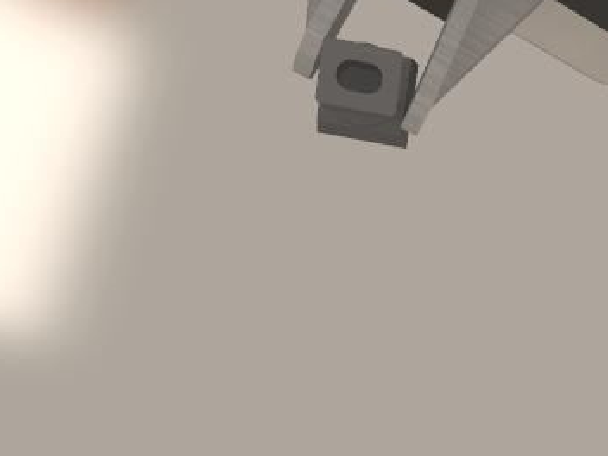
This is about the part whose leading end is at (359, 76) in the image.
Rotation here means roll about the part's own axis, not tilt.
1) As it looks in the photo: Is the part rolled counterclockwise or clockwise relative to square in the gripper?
counterclockwise
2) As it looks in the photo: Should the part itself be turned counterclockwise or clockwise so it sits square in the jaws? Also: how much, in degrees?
17° clockwise
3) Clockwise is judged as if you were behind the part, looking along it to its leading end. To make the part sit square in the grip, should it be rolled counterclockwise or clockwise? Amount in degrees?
17° counterclockwise
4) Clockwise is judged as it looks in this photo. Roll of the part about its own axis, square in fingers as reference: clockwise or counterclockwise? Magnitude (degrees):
17° counterclockwise
